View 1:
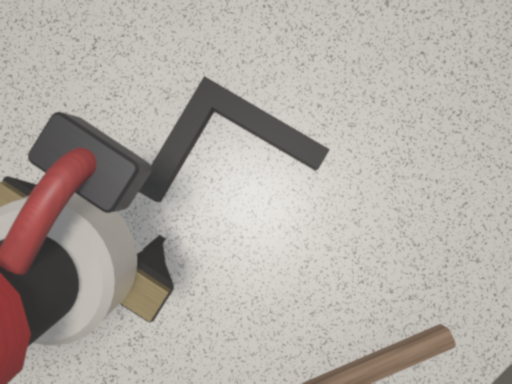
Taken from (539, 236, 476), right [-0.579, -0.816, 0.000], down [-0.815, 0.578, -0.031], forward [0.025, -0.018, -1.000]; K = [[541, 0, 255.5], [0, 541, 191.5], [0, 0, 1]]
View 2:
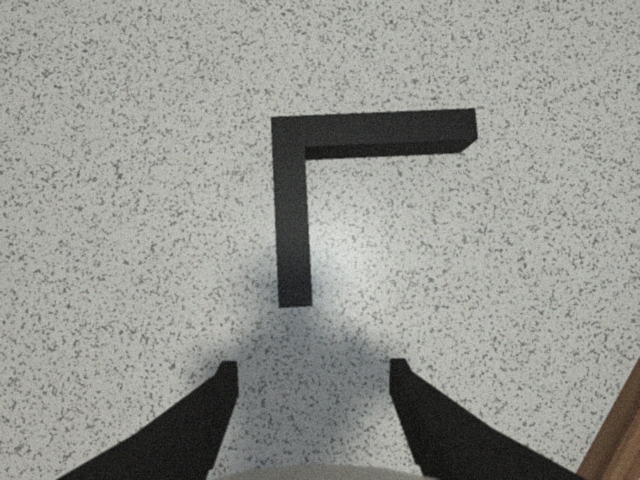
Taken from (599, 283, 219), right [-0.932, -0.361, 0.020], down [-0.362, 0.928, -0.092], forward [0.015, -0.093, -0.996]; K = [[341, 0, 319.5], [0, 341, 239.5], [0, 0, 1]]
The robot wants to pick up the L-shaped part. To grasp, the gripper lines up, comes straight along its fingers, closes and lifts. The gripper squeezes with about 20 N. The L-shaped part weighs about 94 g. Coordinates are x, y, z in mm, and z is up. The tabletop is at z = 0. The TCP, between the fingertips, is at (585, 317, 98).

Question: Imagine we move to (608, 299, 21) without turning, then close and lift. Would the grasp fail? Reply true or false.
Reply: false

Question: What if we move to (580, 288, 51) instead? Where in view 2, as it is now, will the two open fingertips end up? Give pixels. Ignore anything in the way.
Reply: (292, 294) and (398, 293)

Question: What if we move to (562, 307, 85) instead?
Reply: (312, 366) and (446, 364)

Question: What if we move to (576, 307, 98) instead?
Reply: (275, 360) and (424, 358)
